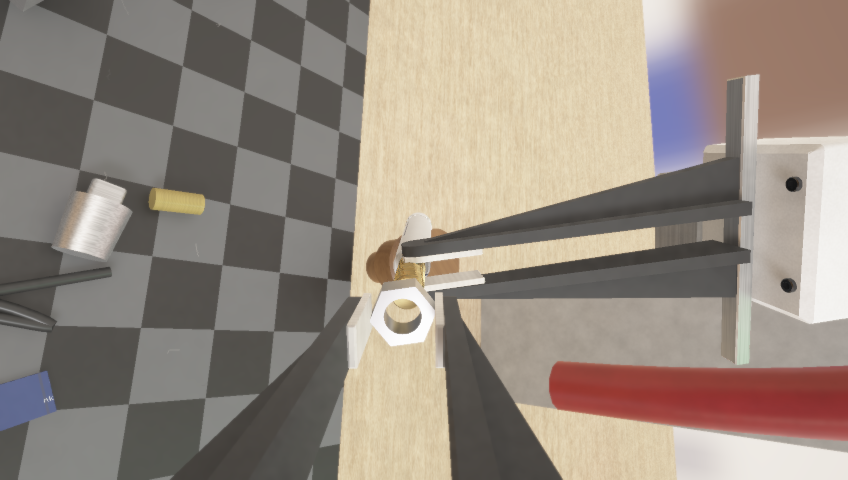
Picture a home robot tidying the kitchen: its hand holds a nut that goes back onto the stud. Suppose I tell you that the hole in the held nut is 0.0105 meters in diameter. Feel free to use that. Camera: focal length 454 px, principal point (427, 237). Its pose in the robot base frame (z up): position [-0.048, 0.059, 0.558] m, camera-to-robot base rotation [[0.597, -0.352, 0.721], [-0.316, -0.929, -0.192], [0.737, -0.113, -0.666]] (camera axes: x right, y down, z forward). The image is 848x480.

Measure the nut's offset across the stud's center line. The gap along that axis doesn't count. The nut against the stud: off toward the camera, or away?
away

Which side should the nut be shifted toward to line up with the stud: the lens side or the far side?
the lens side

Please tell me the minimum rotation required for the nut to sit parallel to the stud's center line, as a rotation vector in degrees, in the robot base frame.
[0, -2, -1]

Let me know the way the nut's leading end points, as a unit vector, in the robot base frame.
[0.76, 0.01, -0.65]

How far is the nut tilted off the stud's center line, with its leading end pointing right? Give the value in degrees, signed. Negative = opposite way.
-2
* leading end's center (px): (403, 305)
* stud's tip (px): (407, 294)
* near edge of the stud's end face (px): (409, 279)
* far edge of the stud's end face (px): (404, 309)
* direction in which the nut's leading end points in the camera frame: [-0.03, -0.21, 0.98]
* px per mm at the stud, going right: 3.4
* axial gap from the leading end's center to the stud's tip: 1.3 mm
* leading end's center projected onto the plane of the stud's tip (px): (403, 304)
